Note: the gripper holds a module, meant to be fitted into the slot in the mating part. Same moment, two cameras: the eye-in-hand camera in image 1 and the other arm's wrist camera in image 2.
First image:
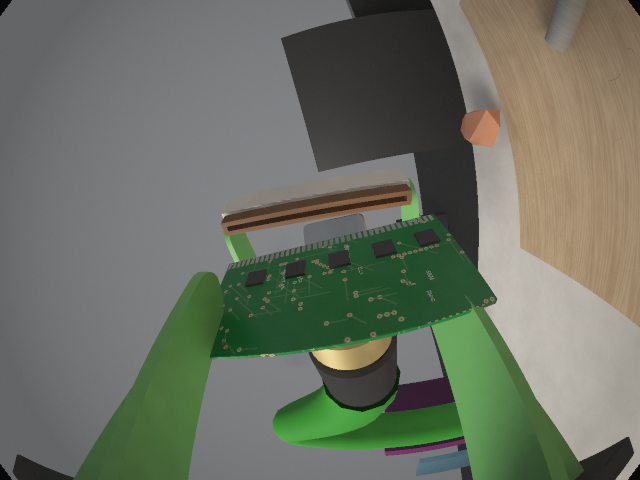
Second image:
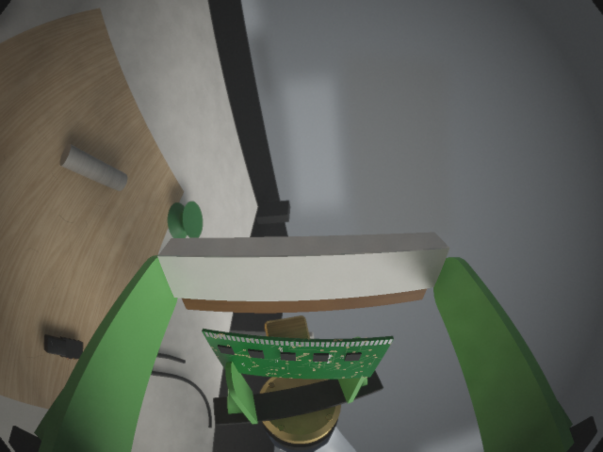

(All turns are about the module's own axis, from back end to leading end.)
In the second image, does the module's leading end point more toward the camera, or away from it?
Toward
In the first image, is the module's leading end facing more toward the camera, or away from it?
Away
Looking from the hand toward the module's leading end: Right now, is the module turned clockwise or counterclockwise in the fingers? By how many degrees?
Counterclockwise, 16 degrees
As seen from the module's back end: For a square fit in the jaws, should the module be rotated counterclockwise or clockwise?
Clockwise
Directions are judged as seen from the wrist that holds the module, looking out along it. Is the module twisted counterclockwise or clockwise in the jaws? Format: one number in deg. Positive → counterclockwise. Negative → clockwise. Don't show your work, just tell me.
16
